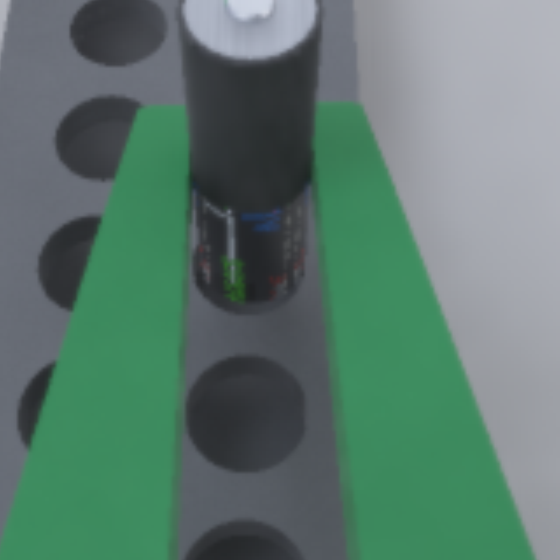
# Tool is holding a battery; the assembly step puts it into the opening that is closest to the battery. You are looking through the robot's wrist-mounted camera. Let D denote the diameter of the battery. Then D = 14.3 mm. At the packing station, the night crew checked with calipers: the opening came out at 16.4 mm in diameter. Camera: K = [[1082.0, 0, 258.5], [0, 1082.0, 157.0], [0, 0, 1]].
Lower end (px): [252, 256]
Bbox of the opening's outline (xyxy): [192, 215, 304, 315]
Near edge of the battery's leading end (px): [253, 304]
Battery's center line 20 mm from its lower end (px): [251, 176]
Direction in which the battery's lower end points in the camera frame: [0.00, 0.56, 0.83]
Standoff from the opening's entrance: 9.4 mm
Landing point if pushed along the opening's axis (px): [252, 288]
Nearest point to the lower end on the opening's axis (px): [247, 231]
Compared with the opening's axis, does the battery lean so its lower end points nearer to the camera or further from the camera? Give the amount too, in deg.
0 deg
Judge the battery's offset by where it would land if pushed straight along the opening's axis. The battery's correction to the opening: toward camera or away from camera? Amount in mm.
Away from camera, 4.0 mm.
